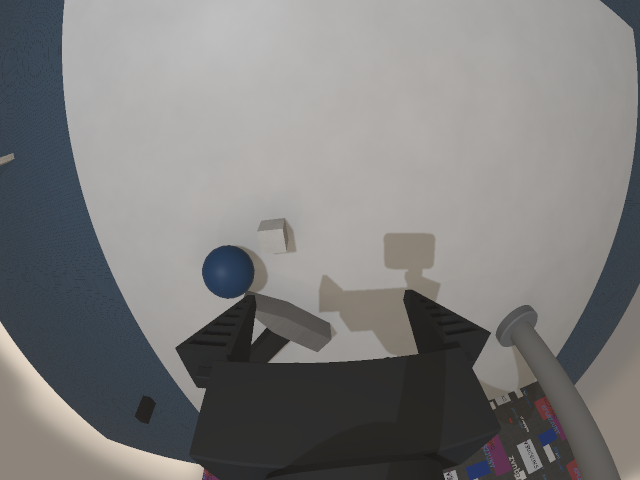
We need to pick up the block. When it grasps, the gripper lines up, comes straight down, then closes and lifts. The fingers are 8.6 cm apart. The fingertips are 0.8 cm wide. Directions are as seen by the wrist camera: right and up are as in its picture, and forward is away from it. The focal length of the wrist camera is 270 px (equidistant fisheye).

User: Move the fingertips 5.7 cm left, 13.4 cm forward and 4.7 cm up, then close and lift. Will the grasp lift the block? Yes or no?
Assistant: Yes
